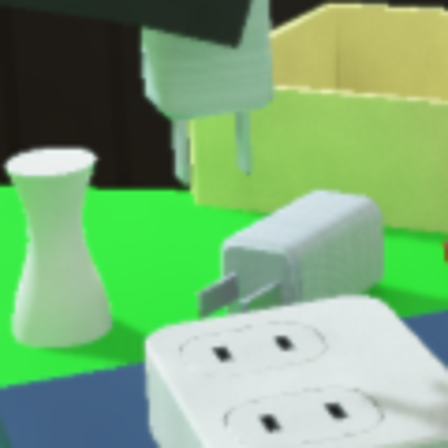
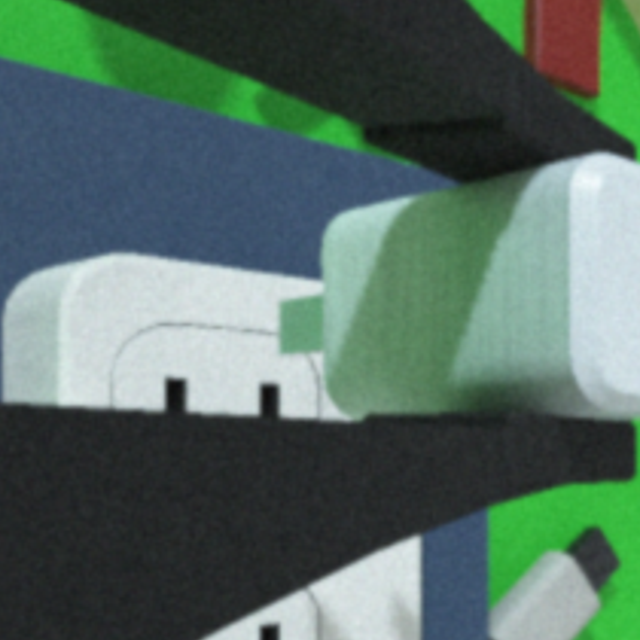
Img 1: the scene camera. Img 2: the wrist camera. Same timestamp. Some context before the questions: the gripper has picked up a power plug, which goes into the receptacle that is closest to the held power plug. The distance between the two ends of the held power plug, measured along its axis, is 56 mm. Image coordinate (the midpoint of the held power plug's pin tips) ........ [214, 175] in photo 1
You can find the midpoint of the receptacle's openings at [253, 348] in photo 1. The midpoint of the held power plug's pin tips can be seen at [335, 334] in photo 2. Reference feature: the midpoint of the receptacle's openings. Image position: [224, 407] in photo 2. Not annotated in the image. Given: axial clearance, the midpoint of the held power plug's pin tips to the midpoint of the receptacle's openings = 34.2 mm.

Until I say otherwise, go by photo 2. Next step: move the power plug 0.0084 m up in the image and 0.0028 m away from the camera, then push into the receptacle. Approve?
Not yet. That move goes the wrong way. Shift the power plug 0.0084 m down in the image and 0.0028 m away from the camera. Then guide it straight in.
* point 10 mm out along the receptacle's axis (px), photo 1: [250, 300]
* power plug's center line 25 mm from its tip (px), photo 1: [206, 54]
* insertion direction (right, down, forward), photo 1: [0.04, 0.98, 0.17]
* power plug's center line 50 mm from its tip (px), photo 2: [631, 296]
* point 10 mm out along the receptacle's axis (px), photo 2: [262, 405]
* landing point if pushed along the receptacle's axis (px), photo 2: [194, 349]
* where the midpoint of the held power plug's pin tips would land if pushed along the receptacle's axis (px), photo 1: [224, 337]
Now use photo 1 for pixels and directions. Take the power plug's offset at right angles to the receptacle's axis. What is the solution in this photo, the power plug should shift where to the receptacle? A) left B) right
B
